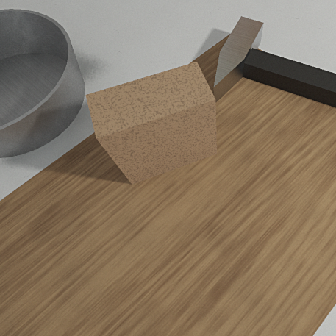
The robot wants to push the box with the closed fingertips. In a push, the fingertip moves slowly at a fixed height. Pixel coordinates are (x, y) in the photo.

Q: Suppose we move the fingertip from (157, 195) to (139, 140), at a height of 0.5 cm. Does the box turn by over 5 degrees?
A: Yes

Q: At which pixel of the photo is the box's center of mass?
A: (161, 129)

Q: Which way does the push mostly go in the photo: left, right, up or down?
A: up
